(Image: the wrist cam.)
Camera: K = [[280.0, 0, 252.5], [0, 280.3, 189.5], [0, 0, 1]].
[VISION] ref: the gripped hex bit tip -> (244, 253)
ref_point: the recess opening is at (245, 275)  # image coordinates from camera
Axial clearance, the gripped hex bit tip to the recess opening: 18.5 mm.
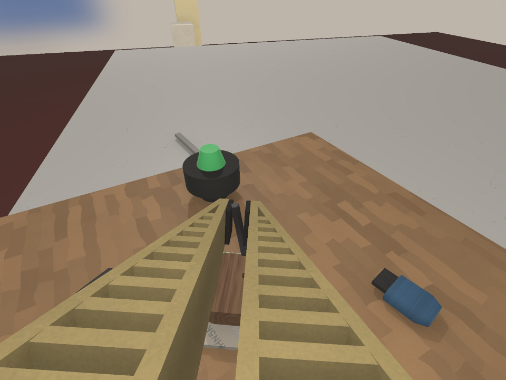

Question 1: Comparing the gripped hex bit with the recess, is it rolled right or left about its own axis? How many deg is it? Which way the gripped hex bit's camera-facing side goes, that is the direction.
Hard to tell from this view: probably between 1° left and 35° right. A closer look or another angle would help.

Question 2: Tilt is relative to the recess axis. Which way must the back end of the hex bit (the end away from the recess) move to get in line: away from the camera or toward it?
Toward it

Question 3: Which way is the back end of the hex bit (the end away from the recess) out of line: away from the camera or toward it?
Away from the camera

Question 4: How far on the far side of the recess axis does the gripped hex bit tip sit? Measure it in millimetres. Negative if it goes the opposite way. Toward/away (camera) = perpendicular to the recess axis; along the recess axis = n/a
-0.1

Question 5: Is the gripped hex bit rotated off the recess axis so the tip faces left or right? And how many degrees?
right, 7°

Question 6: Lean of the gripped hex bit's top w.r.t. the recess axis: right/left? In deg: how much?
left, 7°
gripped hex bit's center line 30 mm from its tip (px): (235, 206)
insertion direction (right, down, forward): [0.01, 0.80, 0.60]
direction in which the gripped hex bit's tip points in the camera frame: [0.13, 0.83, 0.54]
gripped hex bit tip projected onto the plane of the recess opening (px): (245, 275)
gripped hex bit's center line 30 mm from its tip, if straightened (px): (243, 209)
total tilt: 8°
